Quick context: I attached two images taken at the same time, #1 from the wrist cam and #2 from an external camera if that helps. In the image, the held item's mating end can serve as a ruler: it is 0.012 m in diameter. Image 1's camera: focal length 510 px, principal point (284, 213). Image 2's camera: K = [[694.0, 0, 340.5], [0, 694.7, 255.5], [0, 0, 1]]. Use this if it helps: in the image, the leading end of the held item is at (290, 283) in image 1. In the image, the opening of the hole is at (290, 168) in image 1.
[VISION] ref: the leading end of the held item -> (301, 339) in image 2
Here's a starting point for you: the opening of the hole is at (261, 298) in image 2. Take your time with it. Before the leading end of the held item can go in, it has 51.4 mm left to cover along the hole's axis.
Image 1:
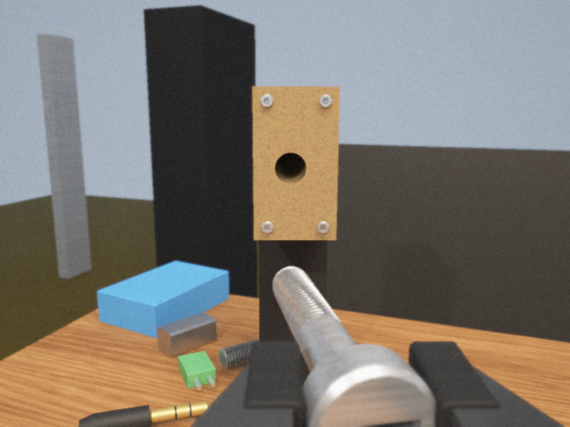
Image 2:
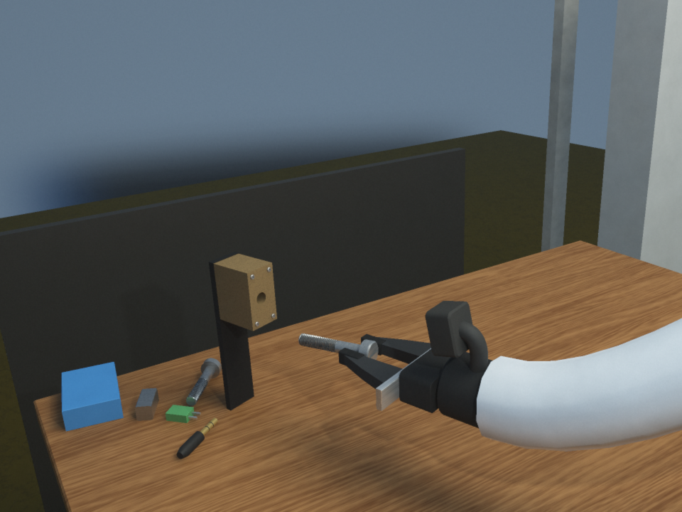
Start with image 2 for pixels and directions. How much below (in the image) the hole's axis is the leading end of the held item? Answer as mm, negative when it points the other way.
25
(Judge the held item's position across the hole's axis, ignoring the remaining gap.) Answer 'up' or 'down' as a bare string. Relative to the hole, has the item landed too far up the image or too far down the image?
down
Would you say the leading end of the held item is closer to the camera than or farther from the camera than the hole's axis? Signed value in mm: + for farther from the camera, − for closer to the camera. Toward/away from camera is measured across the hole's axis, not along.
16
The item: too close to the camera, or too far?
Too far
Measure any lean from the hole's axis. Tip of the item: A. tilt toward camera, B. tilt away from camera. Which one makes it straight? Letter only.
B
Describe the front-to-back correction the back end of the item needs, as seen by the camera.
Leaning toward the camera
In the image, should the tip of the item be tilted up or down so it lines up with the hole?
up
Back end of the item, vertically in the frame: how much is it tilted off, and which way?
7°, up
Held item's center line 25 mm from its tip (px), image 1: (308, 314)
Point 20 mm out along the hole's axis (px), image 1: (291, 175)
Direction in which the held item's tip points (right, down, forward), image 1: [-0.18, -0.19, 0.97]
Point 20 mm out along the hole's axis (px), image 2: (275, 303)
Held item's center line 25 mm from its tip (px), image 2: (324, 343)
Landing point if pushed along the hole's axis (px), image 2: (263, 326)
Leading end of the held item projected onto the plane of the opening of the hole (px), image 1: (289, 240)
